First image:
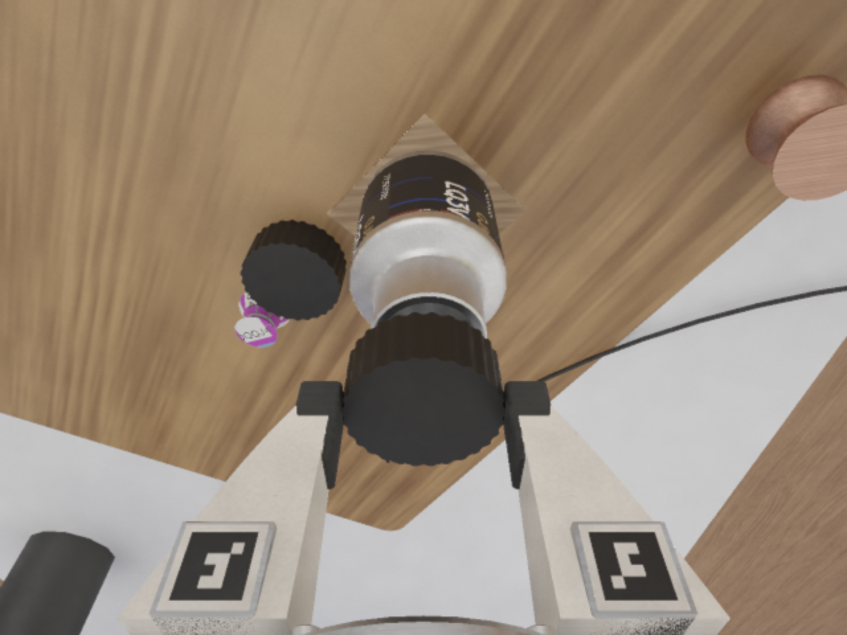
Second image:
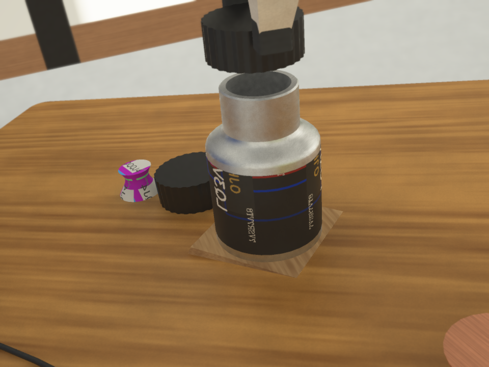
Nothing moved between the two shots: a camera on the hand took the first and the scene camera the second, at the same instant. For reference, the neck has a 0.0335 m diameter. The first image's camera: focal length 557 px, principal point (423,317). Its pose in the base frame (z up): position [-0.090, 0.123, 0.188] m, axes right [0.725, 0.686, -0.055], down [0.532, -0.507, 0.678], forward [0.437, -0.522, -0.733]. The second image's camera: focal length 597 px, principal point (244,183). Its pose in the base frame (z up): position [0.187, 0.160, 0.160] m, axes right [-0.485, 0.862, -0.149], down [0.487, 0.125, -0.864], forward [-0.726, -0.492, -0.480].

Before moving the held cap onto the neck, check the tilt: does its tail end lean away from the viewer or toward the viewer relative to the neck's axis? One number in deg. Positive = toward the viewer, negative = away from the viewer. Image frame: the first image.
0.0
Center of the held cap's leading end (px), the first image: (423,370)
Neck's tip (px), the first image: (428,341)
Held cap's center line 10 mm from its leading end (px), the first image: (423,398)
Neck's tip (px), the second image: (258,83)
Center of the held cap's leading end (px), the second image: (254,55)
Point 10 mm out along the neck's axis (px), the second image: (256,60)
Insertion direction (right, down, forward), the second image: [0.08, 0.85, 0.52]
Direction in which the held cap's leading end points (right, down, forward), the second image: [0.08, 0.85, 0.52]
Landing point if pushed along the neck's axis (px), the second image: (256,82)
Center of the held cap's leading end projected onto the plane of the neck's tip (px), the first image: (423,341)
